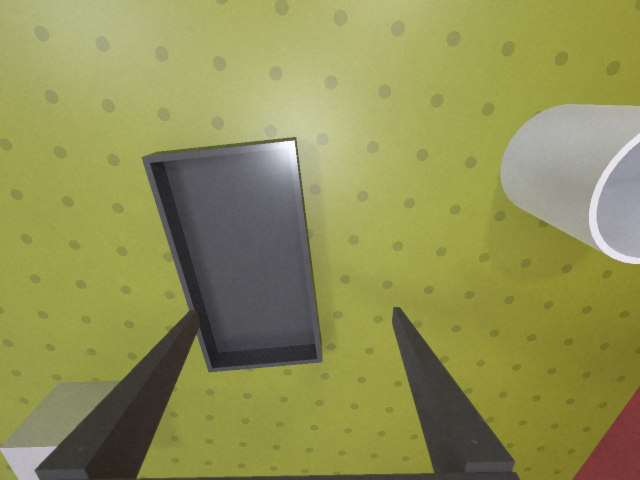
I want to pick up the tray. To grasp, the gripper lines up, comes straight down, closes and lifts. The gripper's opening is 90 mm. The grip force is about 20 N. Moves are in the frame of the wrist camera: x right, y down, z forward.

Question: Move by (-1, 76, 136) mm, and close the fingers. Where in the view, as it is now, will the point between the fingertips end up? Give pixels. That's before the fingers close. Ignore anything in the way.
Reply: (305, 366)

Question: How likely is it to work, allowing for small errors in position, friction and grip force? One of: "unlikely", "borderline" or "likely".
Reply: unlikely

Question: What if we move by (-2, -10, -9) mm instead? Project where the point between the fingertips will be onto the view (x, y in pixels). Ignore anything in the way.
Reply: (289, 297)

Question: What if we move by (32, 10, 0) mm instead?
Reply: (365, 337)

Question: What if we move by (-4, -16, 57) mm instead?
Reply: (295, 269)

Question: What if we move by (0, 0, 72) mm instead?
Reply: (303, 291)

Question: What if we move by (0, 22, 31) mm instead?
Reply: (299, 342)

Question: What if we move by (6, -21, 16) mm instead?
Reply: (308, 268)

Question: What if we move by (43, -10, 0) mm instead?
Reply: (388, 293)

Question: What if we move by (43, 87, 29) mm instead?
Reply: (377, 460)
